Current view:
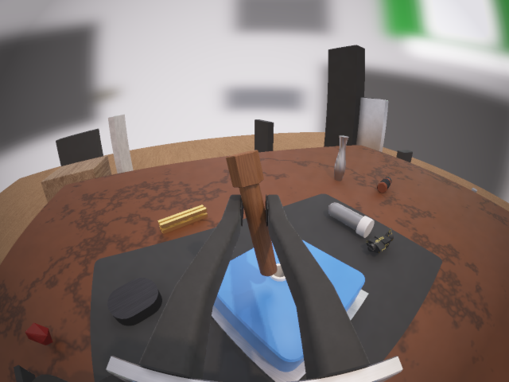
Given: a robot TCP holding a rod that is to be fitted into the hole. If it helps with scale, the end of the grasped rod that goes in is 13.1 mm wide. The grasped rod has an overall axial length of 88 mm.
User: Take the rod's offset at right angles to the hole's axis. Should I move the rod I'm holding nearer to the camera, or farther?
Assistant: I should move it farther.
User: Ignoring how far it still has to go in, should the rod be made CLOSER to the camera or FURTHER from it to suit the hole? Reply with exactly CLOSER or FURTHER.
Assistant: FURTHER
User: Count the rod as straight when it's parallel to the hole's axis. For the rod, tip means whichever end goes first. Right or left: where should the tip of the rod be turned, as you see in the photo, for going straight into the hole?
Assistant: left
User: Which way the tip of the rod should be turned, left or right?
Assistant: It should be turned to the left.
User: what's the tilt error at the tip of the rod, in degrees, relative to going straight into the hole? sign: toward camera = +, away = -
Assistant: +9°
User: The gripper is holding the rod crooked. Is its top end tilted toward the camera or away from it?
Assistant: away
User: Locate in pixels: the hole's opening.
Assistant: [279, 271]
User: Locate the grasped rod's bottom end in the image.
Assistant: [269, 272]
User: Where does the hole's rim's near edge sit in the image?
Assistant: [279, 277]
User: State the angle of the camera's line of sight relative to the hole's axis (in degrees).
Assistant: 43 deg
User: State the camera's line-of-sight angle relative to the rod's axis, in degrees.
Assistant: 53 deg
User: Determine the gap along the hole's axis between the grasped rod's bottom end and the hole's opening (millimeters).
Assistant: 13 mm
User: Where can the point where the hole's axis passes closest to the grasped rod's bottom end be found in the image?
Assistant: [281, 260]
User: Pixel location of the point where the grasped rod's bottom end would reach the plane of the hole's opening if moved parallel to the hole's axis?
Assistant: [268, 283]
